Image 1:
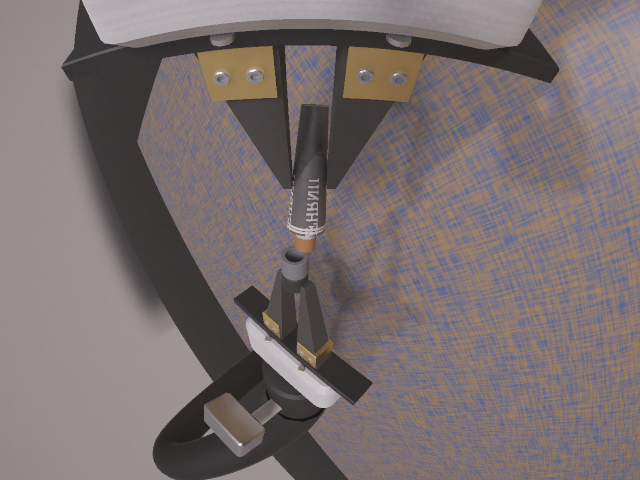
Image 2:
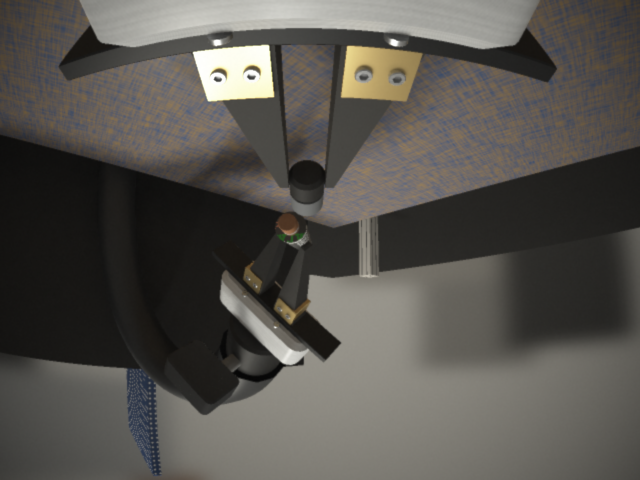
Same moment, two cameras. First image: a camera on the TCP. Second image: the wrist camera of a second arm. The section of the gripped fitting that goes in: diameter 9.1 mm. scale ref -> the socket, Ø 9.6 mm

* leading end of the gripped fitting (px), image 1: (305, 247)
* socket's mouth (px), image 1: (294, 254)
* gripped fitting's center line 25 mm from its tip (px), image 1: (308, 195)
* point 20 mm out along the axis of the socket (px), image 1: (294, 224)
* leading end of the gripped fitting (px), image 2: (286, 222)
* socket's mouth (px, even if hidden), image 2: (306, 202)
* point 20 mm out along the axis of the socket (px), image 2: (306, 221)
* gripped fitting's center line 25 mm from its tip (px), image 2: (295, 232)
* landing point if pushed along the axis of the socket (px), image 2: (285, 208)
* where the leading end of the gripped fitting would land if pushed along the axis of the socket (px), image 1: (304, 268)
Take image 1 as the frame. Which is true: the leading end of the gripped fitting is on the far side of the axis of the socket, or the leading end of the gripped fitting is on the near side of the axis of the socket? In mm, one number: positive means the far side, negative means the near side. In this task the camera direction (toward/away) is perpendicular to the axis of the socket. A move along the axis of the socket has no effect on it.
-9.1
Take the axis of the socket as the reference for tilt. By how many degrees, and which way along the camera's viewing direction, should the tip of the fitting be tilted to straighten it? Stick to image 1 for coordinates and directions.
13° away from the camera
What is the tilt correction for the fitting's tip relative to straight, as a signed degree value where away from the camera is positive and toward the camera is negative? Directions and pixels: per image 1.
+13°
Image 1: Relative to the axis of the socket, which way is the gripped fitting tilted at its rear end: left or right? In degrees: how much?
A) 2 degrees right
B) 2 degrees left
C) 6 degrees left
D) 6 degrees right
A
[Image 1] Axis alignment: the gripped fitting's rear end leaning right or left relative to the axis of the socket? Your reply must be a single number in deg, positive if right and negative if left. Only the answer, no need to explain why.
2
